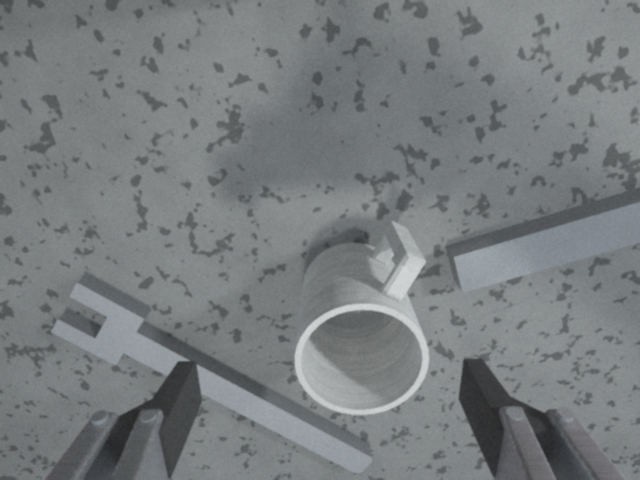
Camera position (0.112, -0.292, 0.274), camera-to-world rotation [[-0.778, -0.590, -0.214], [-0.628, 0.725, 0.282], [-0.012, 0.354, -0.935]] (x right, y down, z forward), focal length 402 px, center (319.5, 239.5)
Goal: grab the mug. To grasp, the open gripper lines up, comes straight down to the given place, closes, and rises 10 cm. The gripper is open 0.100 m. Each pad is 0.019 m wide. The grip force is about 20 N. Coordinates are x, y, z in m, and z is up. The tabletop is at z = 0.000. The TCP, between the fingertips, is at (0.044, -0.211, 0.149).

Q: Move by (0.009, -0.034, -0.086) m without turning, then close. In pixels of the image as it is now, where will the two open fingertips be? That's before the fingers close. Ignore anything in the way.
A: (263, 229) and (444, 226)

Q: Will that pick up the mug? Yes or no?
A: No

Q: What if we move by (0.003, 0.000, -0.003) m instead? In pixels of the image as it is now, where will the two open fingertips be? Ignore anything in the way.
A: (194, 371) and (451, 369)

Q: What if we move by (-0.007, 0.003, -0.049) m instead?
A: (236, 325) and (435, 323)

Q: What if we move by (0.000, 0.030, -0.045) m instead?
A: (192, 358) and (388, 356)

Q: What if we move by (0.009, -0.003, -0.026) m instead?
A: (202, 325) and (431, 323)

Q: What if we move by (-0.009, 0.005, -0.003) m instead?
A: (212, 396) and (464, 395)

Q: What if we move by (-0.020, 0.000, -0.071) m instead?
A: (265, 312) and (444, 310)
